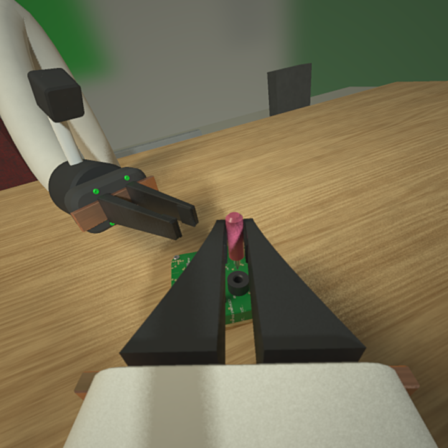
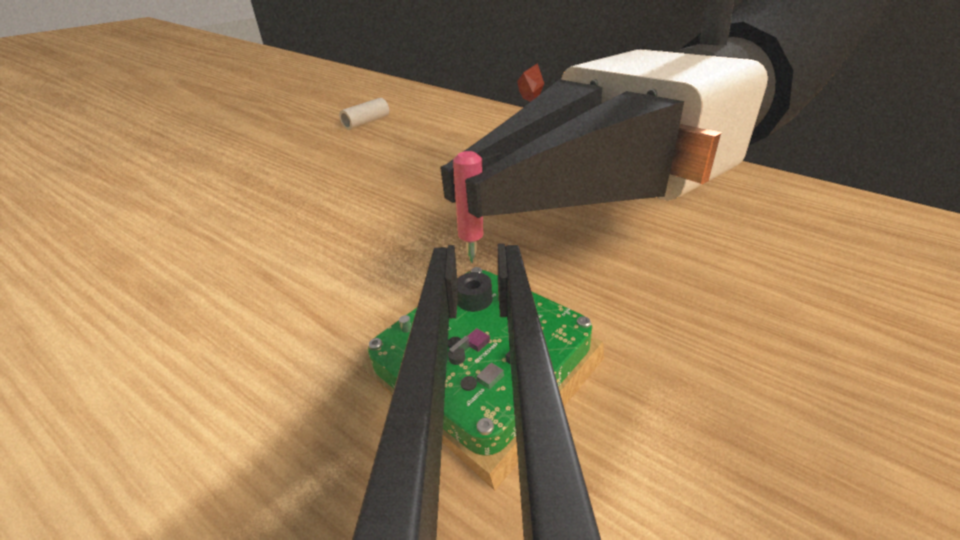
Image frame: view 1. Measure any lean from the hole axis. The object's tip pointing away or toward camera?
away
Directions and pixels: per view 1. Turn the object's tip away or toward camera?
toward
